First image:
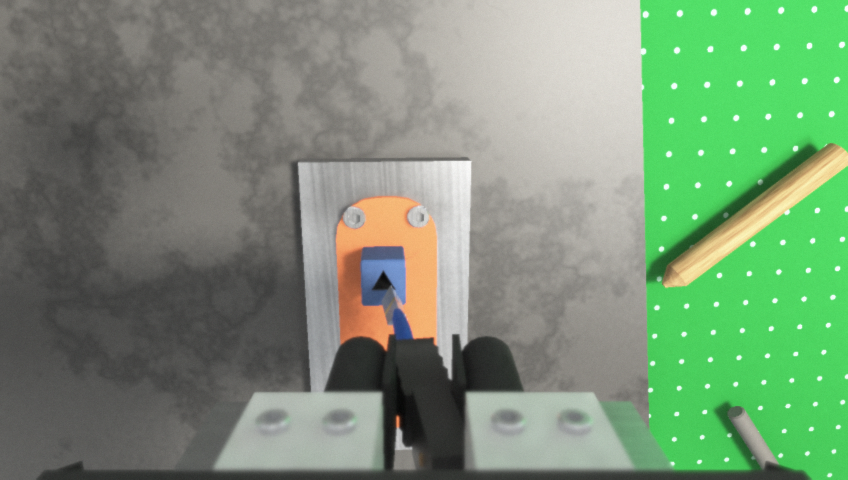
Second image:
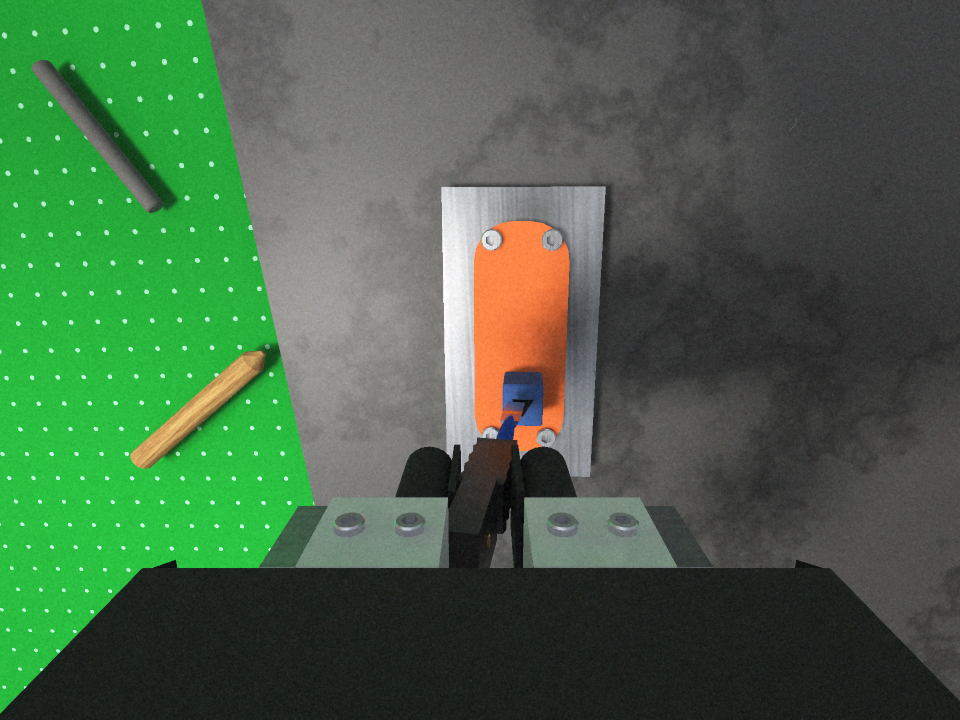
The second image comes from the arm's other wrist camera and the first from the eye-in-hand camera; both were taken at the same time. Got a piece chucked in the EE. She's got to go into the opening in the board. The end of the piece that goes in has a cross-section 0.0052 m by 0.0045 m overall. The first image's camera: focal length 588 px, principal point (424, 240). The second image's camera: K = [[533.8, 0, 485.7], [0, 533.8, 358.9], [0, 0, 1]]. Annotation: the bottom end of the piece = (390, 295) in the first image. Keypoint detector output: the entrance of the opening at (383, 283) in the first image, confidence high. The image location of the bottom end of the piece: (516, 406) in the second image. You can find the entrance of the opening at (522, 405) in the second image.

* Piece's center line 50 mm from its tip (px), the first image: (421, 394)
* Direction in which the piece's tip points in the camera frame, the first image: [-0.17, -0.27, 0.95]
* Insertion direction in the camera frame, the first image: [-0.07, -0.27, 0.96]
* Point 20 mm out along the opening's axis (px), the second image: (522, 431)
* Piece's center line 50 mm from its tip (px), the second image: (488, 487)
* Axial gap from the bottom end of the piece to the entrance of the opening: 5 mm
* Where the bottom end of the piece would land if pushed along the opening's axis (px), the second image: (516, 400)
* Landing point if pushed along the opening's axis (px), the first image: (390, 288)

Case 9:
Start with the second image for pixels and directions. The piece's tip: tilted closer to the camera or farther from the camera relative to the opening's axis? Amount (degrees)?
Farther, 0.6 deg

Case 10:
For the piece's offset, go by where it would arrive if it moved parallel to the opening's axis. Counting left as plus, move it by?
-2 mm

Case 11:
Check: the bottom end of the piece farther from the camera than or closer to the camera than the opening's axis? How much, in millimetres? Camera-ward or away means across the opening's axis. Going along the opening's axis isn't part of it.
Closer, 1 mm

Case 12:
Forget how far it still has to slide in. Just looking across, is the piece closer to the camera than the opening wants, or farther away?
closer

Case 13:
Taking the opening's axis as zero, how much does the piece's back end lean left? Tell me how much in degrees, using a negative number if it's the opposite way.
+5.6

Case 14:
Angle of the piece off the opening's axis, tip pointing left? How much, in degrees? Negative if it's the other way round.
-5.6
